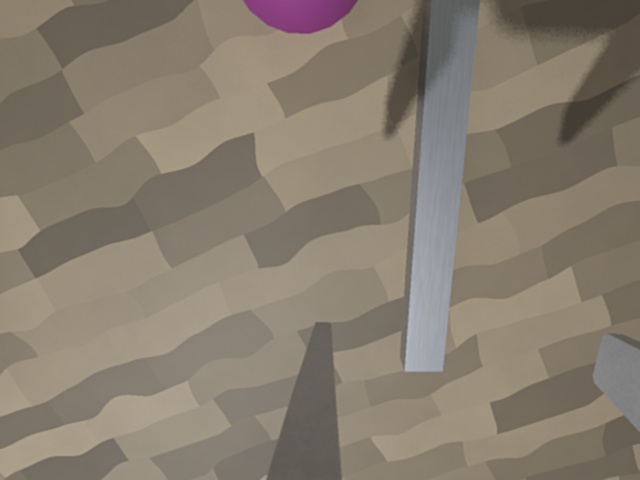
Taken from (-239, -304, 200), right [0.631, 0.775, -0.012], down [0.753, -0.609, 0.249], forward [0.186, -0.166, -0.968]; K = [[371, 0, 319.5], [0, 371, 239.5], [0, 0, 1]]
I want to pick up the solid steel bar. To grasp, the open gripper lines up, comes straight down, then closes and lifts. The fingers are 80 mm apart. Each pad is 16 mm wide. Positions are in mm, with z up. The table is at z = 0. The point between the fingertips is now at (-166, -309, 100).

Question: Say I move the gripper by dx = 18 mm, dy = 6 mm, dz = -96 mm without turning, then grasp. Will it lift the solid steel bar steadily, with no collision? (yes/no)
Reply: yes

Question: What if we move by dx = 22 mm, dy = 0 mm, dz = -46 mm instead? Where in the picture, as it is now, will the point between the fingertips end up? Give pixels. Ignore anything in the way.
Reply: (453, 328)

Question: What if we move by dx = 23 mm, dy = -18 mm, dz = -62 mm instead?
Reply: (411, 336)

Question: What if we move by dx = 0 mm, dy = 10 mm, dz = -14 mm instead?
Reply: (473, 311)
